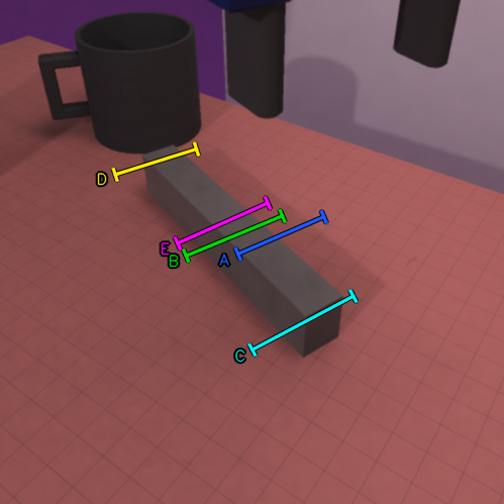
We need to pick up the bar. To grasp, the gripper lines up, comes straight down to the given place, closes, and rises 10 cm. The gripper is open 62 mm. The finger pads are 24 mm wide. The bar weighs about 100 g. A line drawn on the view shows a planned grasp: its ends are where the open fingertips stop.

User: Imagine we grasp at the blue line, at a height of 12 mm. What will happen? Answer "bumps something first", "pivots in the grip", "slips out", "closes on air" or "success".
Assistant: bumps something first
